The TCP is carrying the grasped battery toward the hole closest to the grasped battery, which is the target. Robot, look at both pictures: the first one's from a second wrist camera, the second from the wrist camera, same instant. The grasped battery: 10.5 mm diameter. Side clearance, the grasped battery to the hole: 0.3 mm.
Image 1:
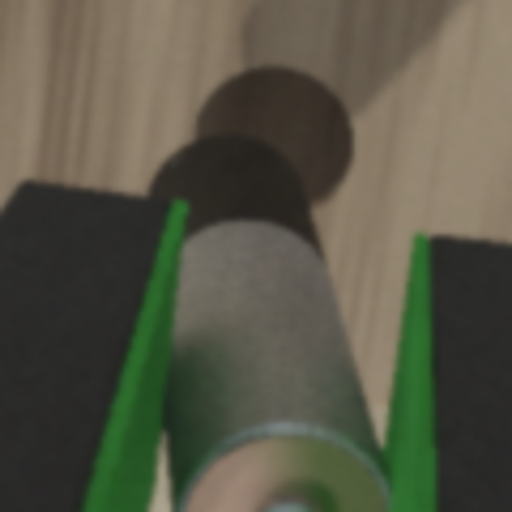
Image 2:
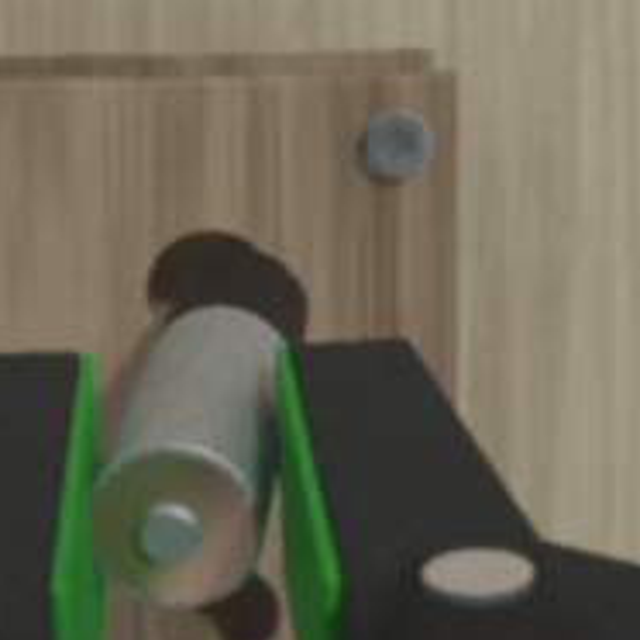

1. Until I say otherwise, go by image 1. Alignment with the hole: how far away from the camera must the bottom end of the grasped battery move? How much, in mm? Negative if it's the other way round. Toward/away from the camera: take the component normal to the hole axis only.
-1.6
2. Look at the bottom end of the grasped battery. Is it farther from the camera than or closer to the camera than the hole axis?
farther
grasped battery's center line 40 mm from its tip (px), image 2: (180, 502)
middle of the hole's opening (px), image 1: (273, 144)
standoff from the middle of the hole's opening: 10.6 mm
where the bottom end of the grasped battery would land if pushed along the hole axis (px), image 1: (237, 158)
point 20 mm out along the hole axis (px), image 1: (255, 244)
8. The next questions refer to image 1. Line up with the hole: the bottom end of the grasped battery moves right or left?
right
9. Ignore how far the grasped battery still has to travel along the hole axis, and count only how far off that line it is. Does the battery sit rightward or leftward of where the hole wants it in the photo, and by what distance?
Leftward, 2.2 mm
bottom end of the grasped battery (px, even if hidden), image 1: (226, 209)
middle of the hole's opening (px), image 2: (210, 292)
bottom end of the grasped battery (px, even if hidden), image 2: (243, 310)
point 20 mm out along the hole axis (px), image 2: (218, 364)
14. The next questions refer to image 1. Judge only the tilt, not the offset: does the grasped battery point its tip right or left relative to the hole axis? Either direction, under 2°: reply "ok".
left
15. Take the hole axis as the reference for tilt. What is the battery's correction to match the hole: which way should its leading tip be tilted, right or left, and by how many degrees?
Right, 8 degrees
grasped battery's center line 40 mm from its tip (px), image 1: (278, 489)
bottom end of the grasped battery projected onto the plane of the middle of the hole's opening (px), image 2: (237, 276)
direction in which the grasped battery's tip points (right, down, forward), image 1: [-0.13, -0.18, 0.98]
